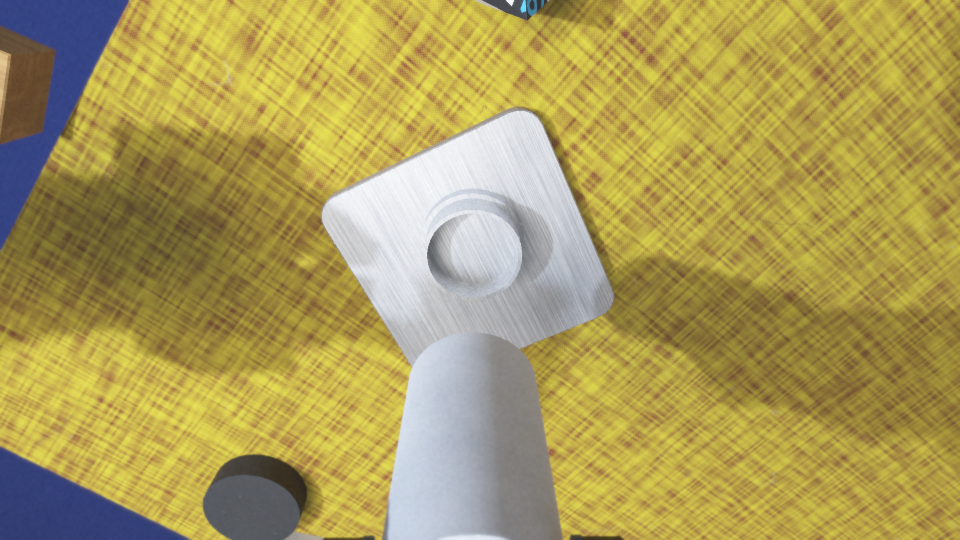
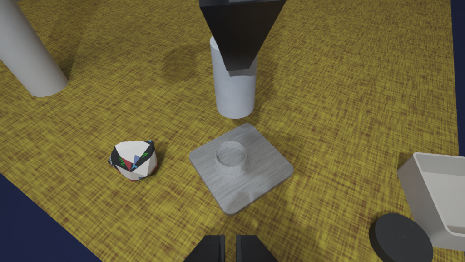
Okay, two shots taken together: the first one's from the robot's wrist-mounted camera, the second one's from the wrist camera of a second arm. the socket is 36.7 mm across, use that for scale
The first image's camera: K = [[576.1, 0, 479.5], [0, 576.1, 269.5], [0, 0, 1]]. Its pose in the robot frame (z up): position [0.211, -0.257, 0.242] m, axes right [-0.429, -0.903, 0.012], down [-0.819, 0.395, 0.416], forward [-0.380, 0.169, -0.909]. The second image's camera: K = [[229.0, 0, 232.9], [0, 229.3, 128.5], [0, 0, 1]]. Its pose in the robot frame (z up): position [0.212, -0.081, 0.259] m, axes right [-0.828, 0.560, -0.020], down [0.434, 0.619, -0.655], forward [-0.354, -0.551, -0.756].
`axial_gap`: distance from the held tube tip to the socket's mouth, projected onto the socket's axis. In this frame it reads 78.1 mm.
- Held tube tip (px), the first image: [472, 387]
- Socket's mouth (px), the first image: [472, 256]
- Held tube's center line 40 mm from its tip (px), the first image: [472, 497]
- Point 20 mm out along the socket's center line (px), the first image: [472, 278]
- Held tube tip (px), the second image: [235, 105]
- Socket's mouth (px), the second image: [230, 153]
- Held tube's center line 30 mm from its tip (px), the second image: [234, 79]
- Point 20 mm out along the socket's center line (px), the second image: [230, 142]
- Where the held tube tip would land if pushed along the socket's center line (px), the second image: [236, 152]
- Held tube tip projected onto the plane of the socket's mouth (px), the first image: [472, 271]
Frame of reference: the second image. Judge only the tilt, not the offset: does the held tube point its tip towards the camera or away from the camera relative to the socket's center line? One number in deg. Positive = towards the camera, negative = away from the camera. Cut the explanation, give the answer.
0
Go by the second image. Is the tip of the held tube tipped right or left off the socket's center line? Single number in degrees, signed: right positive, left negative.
0
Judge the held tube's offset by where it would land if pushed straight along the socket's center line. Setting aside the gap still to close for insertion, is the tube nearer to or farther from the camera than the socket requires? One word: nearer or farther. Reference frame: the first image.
farther
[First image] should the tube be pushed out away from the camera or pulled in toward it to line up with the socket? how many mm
pulled in toward the camera, 6.5 mm
